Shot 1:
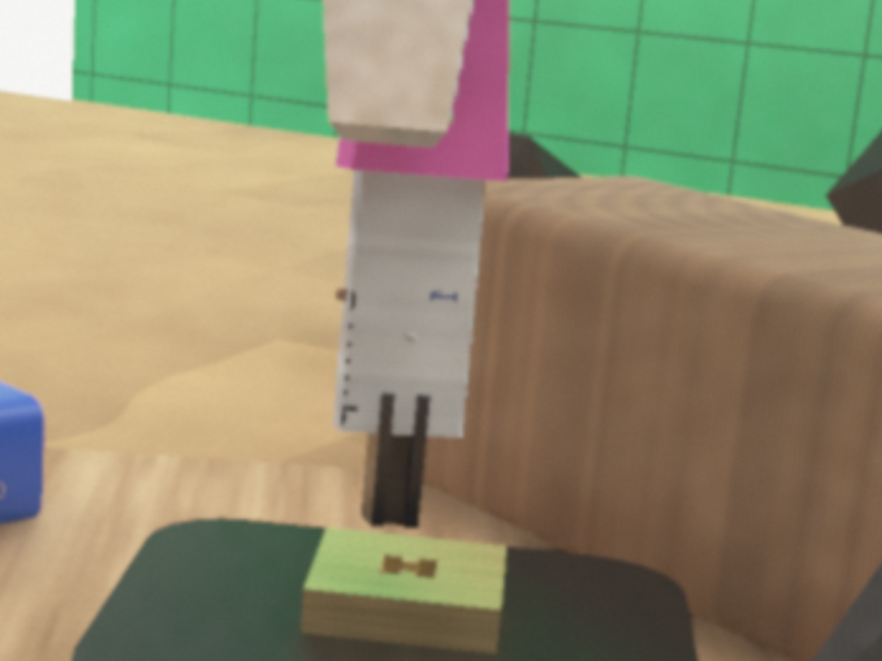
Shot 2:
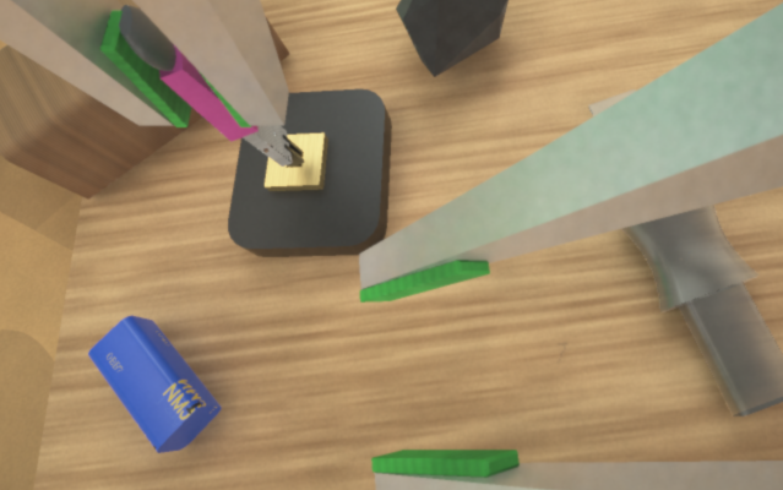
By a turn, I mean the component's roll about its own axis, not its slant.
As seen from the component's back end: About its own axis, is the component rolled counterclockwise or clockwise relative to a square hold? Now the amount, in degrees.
17° counterclockwise
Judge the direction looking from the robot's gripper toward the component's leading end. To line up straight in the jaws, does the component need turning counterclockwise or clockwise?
clockwise
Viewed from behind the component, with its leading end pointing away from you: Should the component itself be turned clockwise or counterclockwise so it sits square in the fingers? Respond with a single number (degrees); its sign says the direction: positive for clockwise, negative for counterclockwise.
17
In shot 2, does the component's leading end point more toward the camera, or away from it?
away
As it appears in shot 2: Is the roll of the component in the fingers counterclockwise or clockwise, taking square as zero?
counterclockwise
